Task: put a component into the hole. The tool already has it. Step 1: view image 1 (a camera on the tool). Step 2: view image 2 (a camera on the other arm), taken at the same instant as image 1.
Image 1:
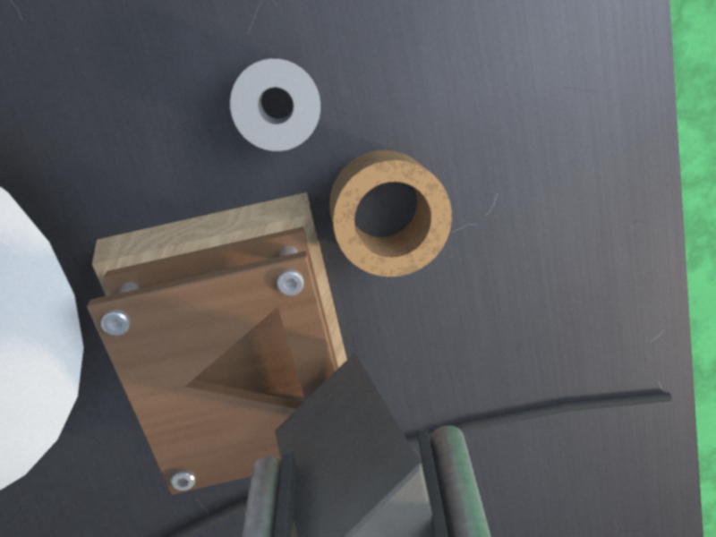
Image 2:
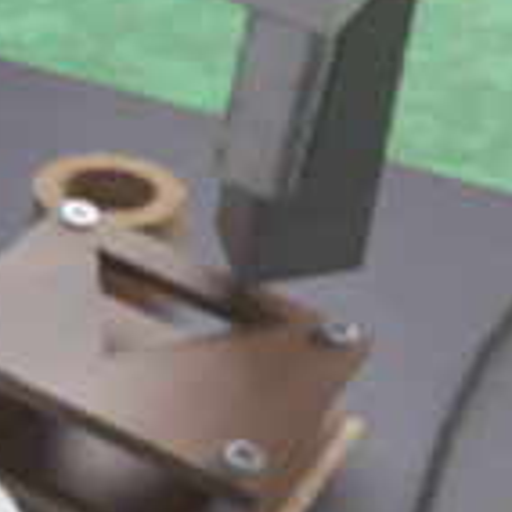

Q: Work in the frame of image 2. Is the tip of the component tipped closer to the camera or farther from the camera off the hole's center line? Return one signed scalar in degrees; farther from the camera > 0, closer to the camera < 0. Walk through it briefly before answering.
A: Tip at (270, 263)
10 mm back along its center line: (279, 211)
If it were straight, that would be at (284, 216)
The difference has a component of 5.0 px farther from the camera
At about 2.81 px/mm, that's 5.0 / 2.81 = 1.8 mm
Its tail end leans asin(1.8 / 10) = 10° that way, so its tip points closer to the camera
=> -10
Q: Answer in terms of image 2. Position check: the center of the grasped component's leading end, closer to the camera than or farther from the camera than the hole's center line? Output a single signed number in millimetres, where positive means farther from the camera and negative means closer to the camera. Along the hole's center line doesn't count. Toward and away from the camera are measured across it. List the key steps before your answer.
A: Image 2: tip at (270, 263), hole at (154, 305)
Image 1: tip at (336, 409), hole at (257, 369)
Let g be the gap along the axis, d the offset away from image 2's camera, and s the offset to the right in image 2
s ≈ 17.9 mm
In image 2 it looks 12.7 mm out along the axis: 0.83 g + 0.55 d - 0.02 s = 12.7
In image 1 it looks 21.2 mm across the axis (right is positive): 0.84 d + 0.54 s = 21.2
Solving: g = 6.6 mm, d = 13.7 mm
=> 13.7
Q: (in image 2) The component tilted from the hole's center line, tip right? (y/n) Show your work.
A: Tip at (270, 263)
10 mm back along its center line: (279, 211)
If it were straight, that would be at (284, 216)
The difference has a component of 5.5 px left
At about 5.64 px/mm, that's 5.5 / 5.64 = 1.0 mm
Its tail end leans asin(1.0 / 10) = 6° that way, so its tip points right
=> Yes
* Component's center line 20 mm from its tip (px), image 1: (352, 448)
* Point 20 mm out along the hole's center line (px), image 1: (255, 417)
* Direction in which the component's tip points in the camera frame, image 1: [-0.23, -0.26, 0.94]
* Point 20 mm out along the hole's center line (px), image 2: (178, 210)
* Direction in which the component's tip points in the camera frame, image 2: [-0.12, 0.91, 0.41]
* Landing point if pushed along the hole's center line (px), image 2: (261, 292)
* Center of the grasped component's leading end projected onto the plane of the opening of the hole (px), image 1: (333, 394)
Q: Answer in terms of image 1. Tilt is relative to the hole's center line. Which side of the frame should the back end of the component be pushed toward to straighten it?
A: Left
